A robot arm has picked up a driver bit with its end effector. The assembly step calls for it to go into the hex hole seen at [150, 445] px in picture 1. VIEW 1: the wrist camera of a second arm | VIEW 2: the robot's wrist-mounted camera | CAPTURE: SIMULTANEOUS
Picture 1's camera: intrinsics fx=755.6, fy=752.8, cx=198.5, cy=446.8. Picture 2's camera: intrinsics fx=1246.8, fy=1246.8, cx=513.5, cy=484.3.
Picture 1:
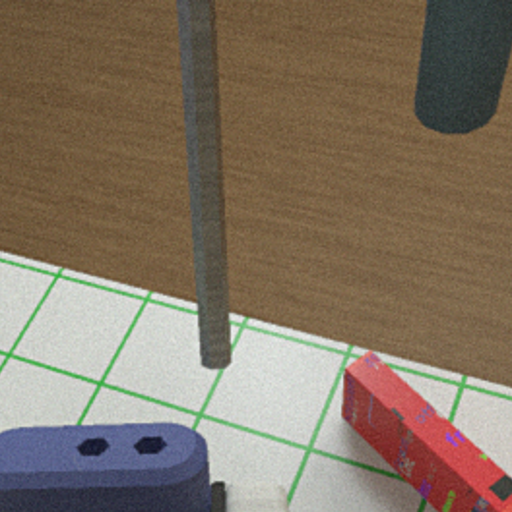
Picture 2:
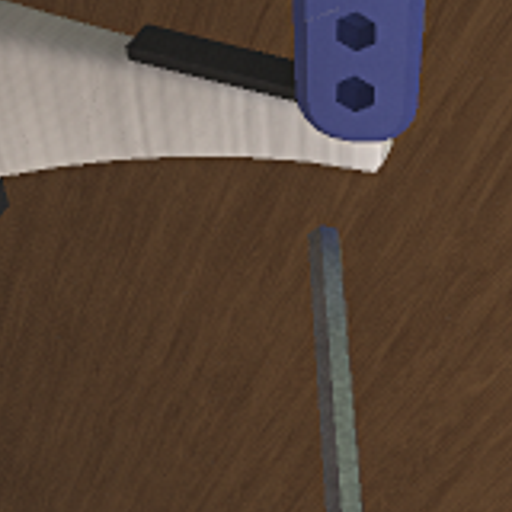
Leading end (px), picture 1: [216, 365]
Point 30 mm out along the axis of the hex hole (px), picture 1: [111, 163]
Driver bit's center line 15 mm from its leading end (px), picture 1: [207, 208]
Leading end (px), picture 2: [324, 236]
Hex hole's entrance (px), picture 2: [355, 94]
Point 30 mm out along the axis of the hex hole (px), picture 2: [325, 323]
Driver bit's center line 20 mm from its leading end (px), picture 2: [336, 399]
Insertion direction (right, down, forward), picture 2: [0.00, -0.78, 0.62]
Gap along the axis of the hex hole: 10.7 mm
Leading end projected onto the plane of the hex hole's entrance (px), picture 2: [334, 163]
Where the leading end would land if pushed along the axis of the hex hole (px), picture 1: [222, 453]
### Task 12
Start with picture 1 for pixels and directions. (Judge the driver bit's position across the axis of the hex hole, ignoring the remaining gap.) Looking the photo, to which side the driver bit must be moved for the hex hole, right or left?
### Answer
Left
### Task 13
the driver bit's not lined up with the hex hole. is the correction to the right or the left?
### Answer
to the left
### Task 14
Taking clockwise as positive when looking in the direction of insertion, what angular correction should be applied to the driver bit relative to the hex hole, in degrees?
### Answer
13.2°
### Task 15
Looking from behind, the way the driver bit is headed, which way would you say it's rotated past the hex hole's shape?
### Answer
Counterclockwise.
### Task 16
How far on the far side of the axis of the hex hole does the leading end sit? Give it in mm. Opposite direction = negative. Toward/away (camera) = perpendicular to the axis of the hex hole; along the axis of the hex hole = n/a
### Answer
-2.9
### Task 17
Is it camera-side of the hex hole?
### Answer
Yes.
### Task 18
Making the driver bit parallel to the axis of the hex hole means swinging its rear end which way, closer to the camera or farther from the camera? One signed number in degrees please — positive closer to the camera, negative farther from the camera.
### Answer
8.0
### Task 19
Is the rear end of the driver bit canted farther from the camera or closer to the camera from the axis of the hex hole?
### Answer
Farther
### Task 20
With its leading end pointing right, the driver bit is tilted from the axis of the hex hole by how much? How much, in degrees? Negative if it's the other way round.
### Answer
-1.2
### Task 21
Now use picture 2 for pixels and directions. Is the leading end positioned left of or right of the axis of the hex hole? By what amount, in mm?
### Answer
1.0 mm left
